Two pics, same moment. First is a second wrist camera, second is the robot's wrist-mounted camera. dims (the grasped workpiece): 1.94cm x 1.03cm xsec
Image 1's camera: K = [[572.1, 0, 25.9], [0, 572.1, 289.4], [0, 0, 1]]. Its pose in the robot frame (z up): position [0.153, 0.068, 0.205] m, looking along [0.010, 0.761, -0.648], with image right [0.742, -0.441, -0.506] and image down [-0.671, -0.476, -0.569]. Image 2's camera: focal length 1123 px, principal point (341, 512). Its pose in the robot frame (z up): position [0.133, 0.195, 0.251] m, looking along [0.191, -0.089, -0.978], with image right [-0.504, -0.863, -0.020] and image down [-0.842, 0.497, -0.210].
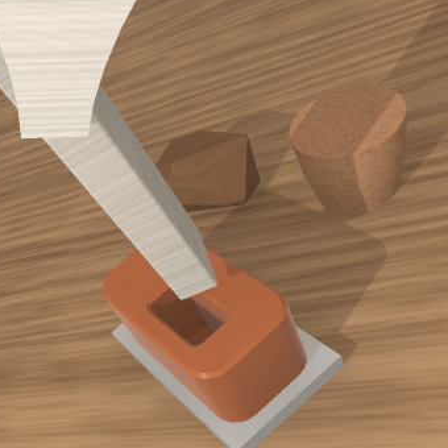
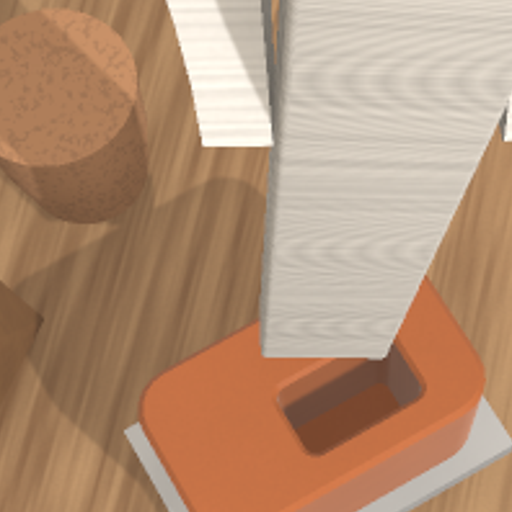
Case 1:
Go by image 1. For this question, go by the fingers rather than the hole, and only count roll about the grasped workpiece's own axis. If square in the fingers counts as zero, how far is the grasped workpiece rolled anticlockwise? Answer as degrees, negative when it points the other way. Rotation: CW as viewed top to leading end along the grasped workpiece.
0
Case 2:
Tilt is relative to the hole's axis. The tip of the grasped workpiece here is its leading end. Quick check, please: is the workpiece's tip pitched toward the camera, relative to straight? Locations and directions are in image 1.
No
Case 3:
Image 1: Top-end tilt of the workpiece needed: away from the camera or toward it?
The top end needs tilting 5° away from the camera.
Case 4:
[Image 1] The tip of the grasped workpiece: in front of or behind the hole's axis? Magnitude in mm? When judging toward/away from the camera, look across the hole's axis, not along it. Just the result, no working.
3 mm behind
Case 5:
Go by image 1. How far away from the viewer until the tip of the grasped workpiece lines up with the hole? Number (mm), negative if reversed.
-3
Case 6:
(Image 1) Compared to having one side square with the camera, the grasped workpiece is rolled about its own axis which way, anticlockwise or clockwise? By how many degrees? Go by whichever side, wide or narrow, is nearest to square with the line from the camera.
15 degrees clockwise
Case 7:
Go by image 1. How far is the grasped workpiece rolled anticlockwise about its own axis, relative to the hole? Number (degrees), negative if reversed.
-29
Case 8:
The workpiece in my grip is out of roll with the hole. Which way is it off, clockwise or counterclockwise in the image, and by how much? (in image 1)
Clockwise, by 29°.
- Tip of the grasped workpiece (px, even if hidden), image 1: (191, 265)
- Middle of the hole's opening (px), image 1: (186, 310)
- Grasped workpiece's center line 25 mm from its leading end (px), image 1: (152, 214)
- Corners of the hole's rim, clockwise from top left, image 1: (146, 306), (178, 277), (230, 314), (195, 346)
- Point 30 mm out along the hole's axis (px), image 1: (147, 244)
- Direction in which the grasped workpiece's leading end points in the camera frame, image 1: [0.56, 0.46, 0.69]
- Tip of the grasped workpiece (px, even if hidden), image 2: (323, 327)
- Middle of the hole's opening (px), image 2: (348, 391)
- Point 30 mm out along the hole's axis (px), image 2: (346, 323)
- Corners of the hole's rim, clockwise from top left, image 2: (271, 392), (386, 328), (426, 391), (310, 456)
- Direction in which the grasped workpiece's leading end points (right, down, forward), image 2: [-0.09, 0.14, 0.99]
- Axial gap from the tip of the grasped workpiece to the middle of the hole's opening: 13 mm
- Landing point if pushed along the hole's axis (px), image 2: (325, 355)
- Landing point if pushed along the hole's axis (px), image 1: (205, 292)
